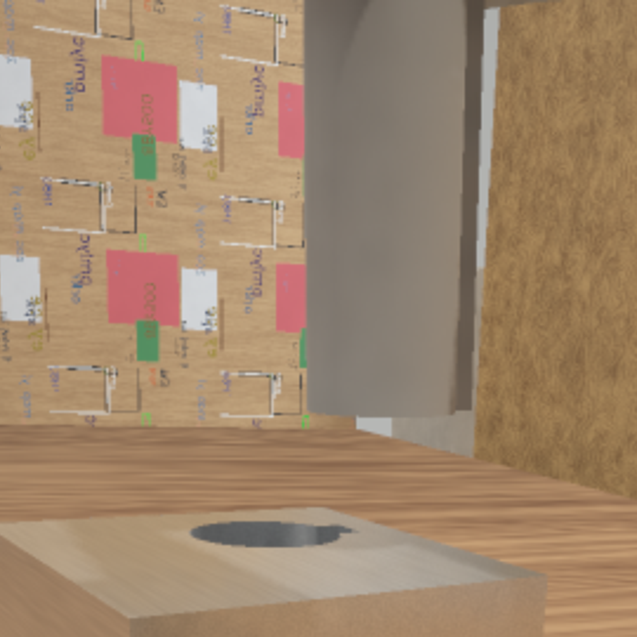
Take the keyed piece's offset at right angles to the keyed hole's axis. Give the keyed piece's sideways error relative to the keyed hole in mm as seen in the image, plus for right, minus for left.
+20.3 mm
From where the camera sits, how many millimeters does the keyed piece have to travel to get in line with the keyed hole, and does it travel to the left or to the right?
20.3 mm, to the left
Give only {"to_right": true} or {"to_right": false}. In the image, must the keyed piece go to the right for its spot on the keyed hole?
{"to_right": false}
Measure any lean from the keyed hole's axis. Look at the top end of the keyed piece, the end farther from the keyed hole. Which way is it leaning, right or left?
Left
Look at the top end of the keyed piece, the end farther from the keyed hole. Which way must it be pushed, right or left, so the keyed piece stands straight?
Right
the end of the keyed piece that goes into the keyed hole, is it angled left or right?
right
